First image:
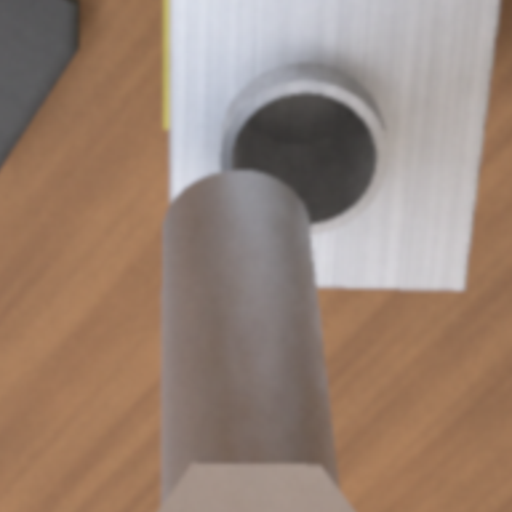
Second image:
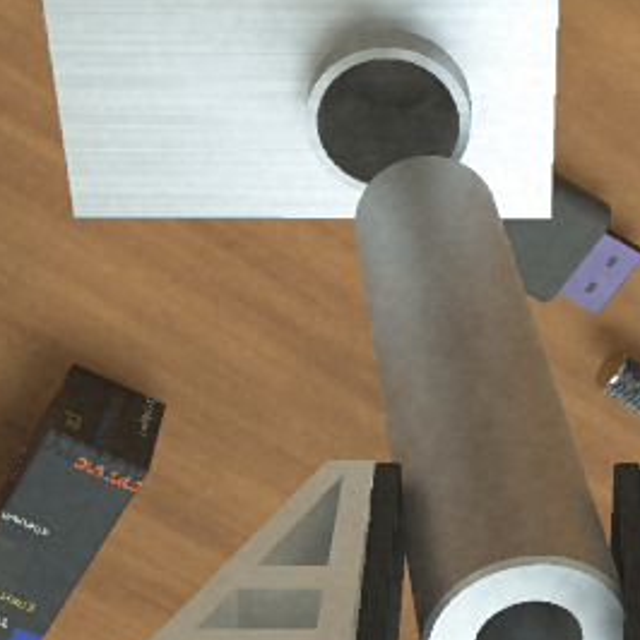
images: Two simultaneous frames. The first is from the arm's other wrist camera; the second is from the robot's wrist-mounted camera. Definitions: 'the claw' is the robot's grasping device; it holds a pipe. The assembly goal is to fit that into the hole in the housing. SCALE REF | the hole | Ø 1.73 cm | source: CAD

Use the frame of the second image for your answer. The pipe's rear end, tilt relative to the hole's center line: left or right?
Right

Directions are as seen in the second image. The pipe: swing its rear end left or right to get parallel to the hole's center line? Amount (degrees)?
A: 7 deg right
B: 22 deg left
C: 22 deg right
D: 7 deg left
D

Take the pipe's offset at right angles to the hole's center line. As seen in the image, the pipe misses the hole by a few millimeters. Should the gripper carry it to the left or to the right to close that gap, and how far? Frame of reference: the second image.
To the left, 5.1 mm

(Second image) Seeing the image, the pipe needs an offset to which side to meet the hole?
The left

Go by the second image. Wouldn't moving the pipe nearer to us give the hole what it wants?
Yes

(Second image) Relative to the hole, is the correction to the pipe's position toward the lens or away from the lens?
Toward the lens

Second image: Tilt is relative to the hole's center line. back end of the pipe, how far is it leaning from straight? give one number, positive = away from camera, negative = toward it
-3°

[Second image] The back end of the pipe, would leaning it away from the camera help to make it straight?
Yes
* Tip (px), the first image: (236, 232)
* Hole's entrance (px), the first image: (304, 160)
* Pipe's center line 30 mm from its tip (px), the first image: (245, 405)
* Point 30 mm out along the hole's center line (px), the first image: (313, 288)
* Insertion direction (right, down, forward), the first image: [-0.01, -0.57, 0.82]
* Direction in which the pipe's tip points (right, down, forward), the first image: [-0.04, -0.67, 0.74]
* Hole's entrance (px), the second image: (388, 124)
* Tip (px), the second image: (426, 220)
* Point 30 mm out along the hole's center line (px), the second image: (378, 249)
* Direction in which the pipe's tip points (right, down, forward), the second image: [-0.15, -0.51, 0.85]
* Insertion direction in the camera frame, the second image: [-0.03, -0.54, 0.84]
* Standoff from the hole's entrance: 9.7 mm
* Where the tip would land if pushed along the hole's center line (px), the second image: (427, 182)
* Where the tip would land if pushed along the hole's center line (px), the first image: (236, 194)
